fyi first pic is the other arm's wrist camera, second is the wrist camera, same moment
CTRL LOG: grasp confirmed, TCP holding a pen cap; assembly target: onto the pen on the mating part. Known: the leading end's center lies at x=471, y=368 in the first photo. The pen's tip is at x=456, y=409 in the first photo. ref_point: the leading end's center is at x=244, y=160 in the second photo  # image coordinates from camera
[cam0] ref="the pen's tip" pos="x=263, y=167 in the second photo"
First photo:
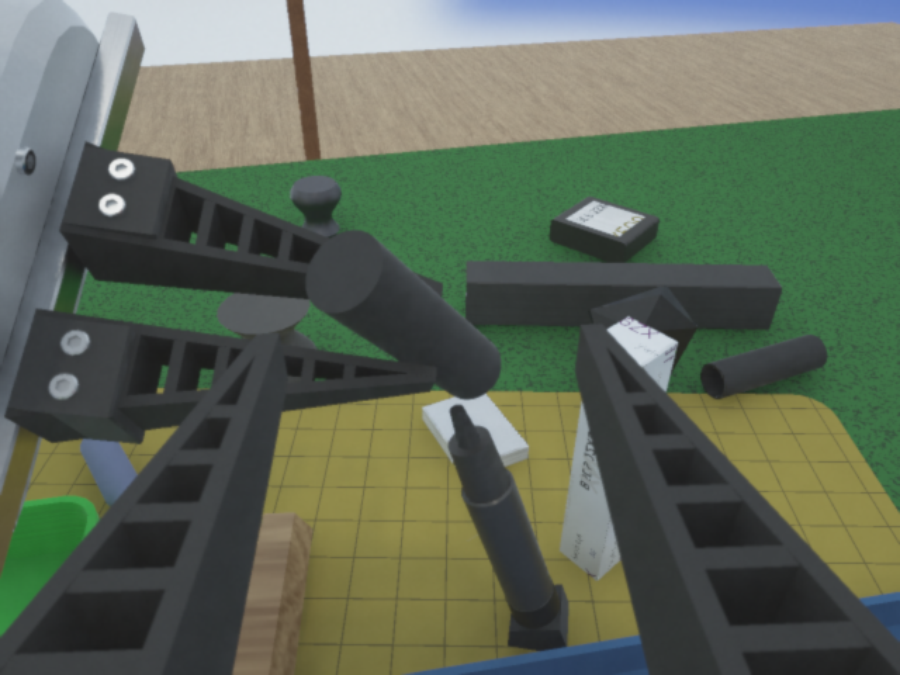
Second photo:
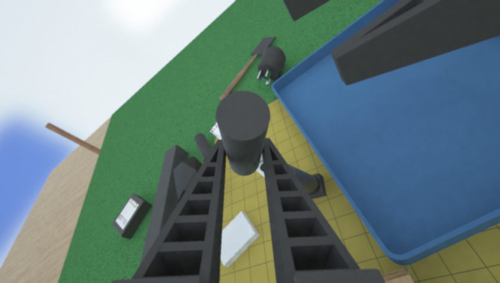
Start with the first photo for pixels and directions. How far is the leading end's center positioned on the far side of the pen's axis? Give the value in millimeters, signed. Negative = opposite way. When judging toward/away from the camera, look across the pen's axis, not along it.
4.9

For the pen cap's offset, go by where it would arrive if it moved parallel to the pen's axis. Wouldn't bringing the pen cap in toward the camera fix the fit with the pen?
Yes

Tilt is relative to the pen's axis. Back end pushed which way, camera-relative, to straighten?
Away from the camera.

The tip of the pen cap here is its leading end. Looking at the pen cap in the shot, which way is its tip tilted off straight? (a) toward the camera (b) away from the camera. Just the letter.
b

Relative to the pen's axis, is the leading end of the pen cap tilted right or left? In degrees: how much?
16° right

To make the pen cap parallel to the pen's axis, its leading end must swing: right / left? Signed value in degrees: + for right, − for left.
-16
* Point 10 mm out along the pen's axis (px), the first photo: x=443, y=376
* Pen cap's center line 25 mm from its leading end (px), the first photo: x=423, y=332
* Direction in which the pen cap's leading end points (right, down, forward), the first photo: [0.42, 0.34, 0.84]
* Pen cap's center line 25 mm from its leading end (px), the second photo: x=243, y=146
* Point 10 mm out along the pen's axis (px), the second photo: x=252, y=163
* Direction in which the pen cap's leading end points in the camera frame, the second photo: [-0.02, 0.32, 0.95]
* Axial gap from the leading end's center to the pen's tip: 6.0 mm
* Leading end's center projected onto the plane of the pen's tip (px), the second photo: x=250, y=163
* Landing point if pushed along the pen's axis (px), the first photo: x=478, y=387
